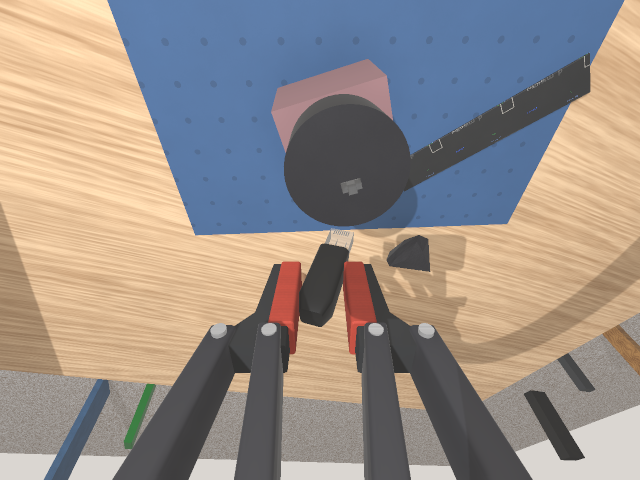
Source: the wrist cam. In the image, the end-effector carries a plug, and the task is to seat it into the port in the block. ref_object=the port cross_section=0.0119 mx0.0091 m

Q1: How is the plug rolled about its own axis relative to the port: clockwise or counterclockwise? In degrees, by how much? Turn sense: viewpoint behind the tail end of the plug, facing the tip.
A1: clockwise, 15.8°
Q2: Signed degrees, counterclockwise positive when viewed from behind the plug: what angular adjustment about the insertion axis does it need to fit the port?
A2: +15.8
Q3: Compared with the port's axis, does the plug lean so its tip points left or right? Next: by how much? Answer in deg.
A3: right, 20.1°
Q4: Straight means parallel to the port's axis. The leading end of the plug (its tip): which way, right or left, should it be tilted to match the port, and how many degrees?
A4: Left, 20.1°
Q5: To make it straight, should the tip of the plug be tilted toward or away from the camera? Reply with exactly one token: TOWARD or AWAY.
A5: AWAY
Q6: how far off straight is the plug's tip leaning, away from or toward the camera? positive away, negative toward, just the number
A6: -5.2°
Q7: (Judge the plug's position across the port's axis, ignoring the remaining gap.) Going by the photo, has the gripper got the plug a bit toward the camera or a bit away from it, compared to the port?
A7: A bit away from the camera, 9 mm.
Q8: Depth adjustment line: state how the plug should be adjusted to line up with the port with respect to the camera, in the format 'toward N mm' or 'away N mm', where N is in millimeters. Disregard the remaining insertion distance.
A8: toward 9 mm
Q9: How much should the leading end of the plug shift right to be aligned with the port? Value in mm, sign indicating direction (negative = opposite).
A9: 10
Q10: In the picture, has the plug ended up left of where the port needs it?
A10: Yes
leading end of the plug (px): (342, 234)
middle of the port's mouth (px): (351, 185)
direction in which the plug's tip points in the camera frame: [0.29, -0.64, 0.71]
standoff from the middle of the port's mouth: 36 mm
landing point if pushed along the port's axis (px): (337, 202)
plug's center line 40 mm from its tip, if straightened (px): (351, 291)
